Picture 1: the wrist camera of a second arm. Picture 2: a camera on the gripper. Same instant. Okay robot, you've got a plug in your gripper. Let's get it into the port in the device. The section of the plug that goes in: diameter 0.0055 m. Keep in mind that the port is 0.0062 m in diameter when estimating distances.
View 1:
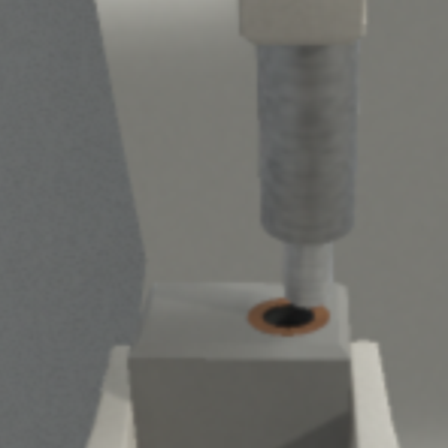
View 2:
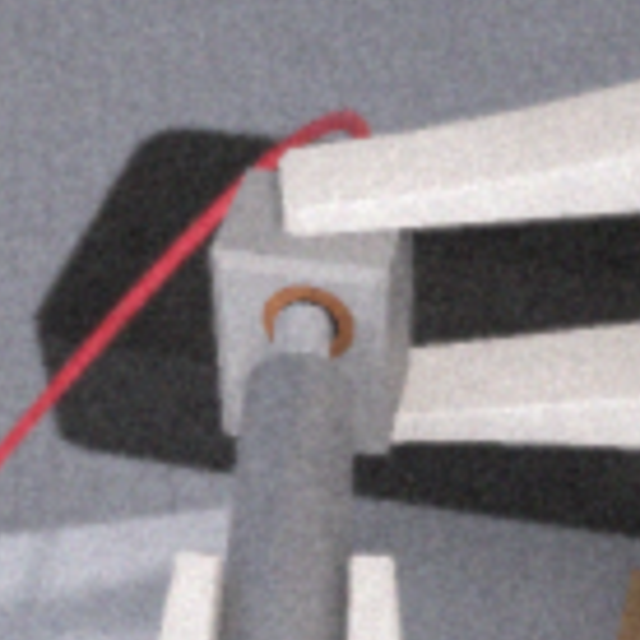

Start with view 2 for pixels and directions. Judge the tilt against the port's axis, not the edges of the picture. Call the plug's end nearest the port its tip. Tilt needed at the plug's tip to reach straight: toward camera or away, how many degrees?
Toward, 3.6°
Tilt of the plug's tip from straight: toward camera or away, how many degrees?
Away, 3.6°
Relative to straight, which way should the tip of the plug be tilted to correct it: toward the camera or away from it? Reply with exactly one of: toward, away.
toward
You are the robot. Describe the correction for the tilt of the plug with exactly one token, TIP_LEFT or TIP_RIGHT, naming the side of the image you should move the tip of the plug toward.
TIP_RIGHT
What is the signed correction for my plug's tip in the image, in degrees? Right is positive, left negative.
10.1°
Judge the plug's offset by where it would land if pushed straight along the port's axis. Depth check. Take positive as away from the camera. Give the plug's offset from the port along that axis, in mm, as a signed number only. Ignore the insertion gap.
-2.2
